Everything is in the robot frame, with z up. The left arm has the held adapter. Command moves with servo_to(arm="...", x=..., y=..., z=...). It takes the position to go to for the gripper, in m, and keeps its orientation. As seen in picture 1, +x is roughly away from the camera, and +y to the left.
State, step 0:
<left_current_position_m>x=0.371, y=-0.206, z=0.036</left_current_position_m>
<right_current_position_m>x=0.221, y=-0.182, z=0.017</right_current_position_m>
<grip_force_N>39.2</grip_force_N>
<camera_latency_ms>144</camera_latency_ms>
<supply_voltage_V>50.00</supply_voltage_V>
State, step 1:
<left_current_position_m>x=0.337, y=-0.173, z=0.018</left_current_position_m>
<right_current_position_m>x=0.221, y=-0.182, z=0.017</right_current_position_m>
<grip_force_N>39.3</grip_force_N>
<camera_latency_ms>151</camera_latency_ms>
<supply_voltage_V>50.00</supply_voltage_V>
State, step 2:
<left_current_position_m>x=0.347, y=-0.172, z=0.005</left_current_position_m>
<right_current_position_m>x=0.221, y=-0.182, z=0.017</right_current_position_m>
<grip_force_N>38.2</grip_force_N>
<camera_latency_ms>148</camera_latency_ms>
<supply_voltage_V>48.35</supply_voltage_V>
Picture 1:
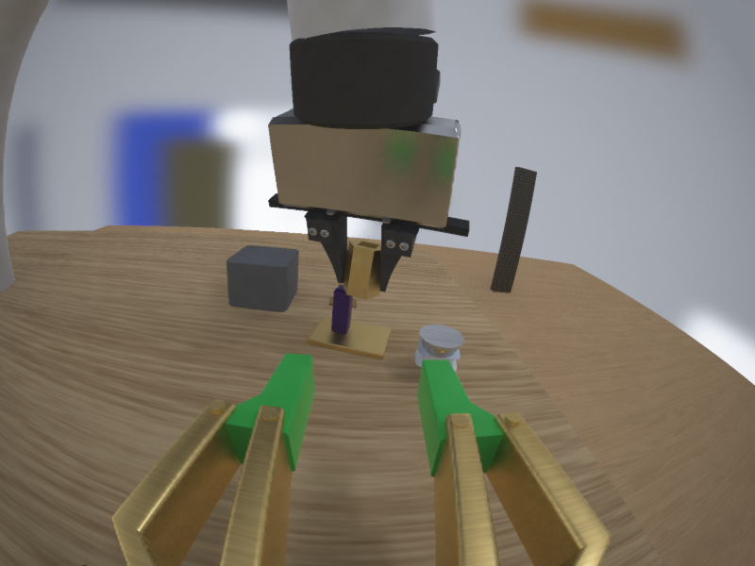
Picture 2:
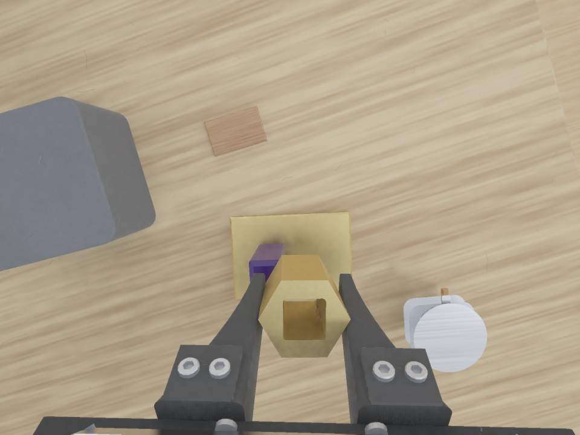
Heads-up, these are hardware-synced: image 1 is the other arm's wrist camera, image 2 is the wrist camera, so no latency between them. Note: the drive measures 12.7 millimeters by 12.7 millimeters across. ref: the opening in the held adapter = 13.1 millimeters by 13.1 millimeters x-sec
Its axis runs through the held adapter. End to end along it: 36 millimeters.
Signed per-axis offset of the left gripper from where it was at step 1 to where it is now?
x=0.010, y=0.001, z=-0.013
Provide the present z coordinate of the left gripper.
0.005
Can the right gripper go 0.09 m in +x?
servo_to(arm="right", x=0.311, y=-0.182, z=0.017)
